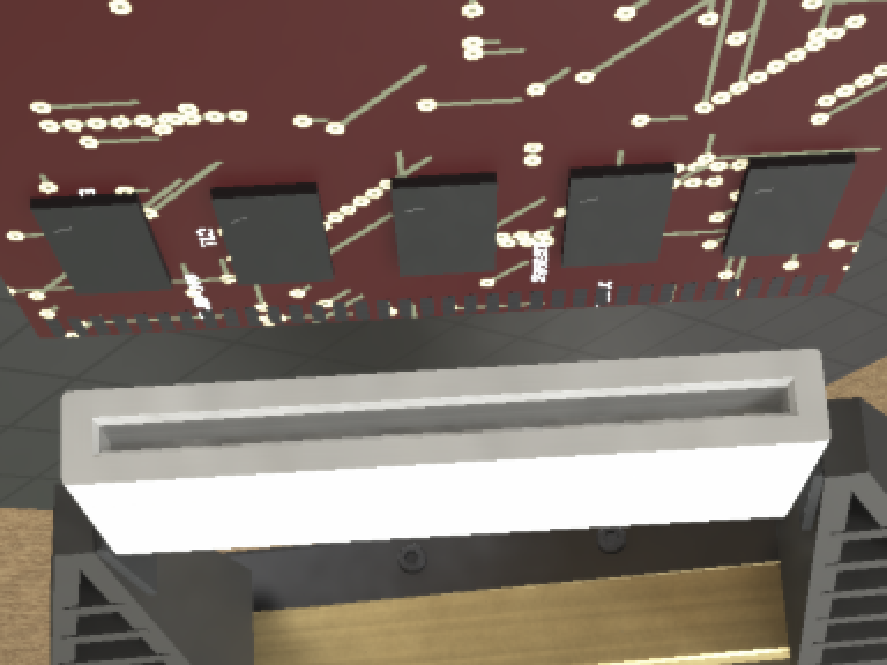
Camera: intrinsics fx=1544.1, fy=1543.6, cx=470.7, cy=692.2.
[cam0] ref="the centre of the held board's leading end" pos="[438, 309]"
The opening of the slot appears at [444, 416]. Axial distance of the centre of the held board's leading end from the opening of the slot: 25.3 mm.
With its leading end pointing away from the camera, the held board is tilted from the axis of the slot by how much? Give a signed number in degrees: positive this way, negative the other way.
0

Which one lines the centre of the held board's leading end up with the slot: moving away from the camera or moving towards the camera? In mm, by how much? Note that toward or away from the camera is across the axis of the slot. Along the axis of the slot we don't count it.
0.0 mm

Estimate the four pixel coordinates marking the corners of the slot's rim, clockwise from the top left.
[99, 423], [786, 383], [789, 410], [99, 449]

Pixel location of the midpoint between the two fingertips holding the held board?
[424, 76]

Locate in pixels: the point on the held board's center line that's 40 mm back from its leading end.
[422, 35]

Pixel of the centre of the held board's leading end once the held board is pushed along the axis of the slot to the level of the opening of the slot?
[444, 416]
